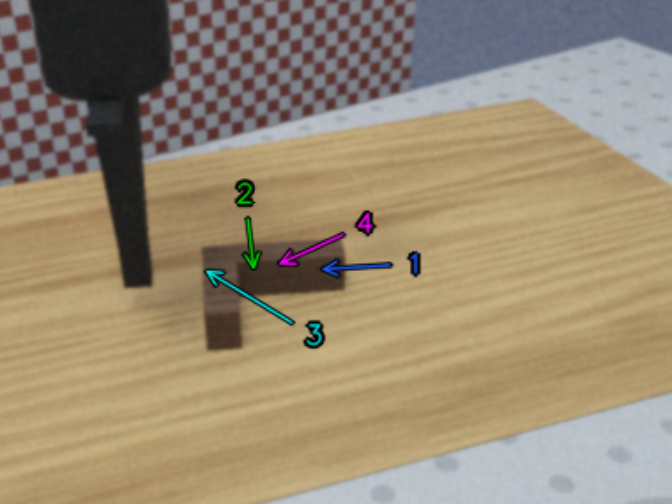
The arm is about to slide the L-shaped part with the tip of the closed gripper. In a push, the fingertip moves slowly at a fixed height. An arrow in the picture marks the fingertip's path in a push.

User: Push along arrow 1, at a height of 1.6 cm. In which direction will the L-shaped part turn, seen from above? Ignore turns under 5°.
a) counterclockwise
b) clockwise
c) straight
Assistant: c
